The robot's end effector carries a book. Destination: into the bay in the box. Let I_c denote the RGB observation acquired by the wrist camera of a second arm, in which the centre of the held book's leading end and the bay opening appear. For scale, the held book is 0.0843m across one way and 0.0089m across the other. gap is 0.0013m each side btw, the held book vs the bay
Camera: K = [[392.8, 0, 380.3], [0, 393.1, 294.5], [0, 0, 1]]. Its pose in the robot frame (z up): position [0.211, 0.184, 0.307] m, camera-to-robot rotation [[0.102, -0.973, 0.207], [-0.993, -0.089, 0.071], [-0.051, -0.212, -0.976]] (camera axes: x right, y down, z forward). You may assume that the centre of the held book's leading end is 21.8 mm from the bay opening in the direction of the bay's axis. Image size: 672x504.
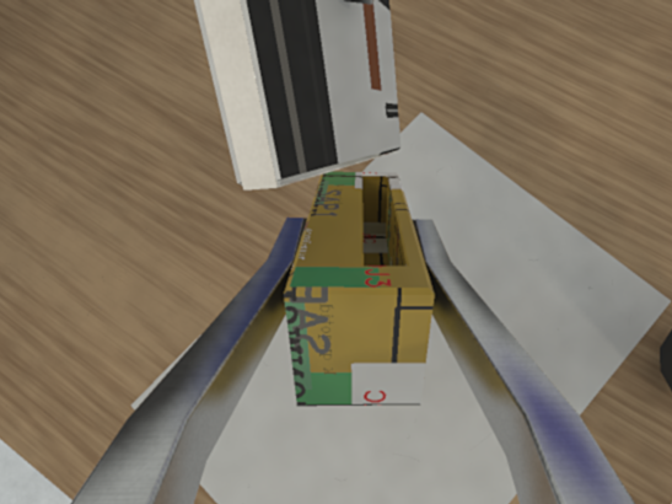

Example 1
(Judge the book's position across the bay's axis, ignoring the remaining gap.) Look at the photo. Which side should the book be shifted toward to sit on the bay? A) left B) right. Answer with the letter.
B

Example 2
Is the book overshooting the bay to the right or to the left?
left

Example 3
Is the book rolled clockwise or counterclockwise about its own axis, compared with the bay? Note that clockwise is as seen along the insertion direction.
clockwise

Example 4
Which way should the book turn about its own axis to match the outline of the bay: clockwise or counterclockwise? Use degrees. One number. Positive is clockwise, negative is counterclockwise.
-19.0

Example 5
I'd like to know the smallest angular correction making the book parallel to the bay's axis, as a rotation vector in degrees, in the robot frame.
[6, -9, -6]

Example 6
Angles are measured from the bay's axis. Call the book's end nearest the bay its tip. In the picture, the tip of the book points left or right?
right

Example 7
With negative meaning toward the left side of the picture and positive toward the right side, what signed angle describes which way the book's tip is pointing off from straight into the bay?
+7.5°
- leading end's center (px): x=347, y=163
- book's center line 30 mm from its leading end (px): x=330, y=33

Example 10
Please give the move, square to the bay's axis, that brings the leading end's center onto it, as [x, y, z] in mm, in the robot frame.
[19.5, -6.1, -19.9]
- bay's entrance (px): x=379, y=208

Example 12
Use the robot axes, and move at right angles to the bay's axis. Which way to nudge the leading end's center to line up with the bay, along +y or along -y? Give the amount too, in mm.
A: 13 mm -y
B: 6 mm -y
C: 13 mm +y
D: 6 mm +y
B

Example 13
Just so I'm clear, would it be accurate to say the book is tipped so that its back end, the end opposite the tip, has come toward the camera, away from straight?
No

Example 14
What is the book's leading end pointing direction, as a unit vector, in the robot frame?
[-0.80, -0.16, -0.57]
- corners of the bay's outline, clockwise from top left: x=362, y=174, x=388, y=174, x=407, y=265, x=363, y=265
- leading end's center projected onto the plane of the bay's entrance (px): x=348, y=238
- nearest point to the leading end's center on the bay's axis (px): x=380, y=144

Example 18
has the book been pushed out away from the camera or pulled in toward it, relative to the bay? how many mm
pulled in toward the camera, 27 mm

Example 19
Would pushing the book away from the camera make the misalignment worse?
No
